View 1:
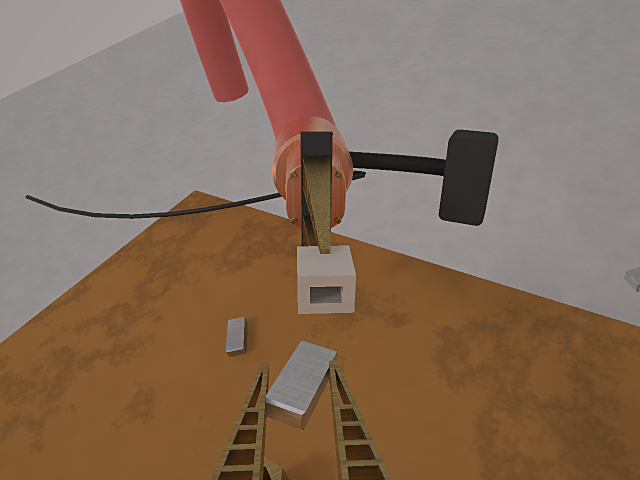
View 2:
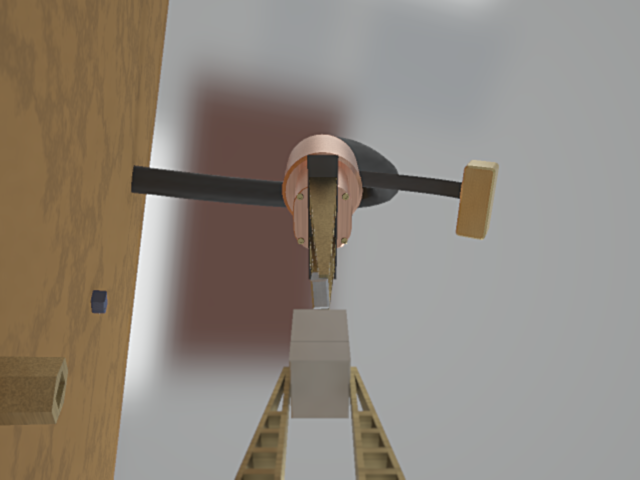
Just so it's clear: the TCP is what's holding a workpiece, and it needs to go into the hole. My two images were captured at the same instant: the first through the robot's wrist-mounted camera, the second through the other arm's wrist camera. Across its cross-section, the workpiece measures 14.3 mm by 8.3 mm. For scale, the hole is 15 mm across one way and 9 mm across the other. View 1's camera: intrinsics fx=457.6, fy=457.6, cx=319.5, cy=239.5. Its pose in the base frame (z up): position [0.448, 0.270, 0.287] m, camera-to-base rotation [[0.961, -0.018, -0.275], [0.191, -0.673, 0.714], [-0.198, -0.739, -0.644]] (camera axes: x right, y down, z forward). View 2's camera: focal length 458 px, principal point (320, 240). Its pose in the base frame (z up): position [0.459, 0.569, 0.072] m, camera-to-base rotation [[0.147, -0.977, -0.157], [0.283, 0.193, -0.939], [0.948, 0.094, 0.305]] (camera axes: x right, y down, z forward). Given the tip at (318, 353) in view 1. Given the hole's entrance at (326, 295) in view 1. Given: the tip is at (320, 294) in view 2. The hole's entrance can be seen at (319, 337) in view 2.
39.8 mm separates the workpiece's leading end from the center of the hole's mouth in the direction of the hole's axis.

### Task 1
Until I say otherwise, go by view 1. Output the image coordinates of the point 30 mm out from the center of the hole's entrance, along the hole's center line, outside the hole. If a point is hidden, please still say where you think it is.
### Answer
(331, 336)

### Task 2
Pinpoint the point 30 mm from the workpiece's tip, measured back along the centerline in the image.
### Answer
(286, 409)

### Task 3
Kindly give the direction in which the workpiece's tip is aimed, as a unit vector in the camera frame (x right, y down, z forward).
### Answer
[0.35, -0.41, 0.84]

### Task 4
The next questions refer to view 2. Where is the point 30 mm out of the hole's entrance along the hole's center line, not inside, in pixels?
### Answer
(319, 296)

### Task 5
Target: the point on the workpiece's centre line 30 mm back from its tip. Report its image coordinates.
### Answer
(320, 285)

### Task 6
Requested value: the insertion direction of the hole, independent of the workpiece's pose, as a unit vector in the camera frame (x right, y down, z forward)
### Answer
[0.00, 0.44, -0.90]

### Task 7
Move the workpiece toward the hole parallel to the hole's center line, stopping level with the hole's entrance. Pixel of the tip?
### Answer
(320, 347)

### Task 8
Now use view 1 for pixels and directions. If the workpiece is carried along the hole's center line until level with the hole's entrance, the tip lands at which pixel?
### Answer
(314, 295)

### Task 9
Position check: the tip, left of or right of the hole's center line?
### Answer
left

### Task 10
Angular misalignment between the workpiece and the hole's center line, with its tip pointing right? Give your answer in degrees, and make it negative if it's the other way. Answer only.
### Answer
23

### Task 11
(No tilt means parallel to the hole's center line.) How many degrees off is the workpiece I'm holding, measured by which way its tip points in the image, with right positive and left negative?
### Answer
23°

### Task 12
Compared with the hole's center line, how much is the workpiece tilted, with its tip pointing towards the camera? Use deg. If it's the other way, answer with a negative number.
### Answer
-3

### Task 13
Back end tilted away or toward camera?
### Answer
toward

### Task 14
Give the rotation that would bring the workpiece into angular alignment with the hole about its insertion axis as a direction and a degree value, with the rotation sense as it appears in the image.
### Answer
anticlockwise 4 deg

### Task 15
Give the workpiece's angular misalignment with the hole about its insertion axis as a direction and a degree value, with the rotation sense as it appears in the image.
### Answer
clockwise 4 deg

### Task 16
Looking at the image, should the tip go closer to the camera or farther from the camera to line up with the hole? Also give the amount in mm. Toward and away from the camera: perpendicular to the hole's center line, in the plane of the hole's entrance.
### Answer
farther, 0.6 mm
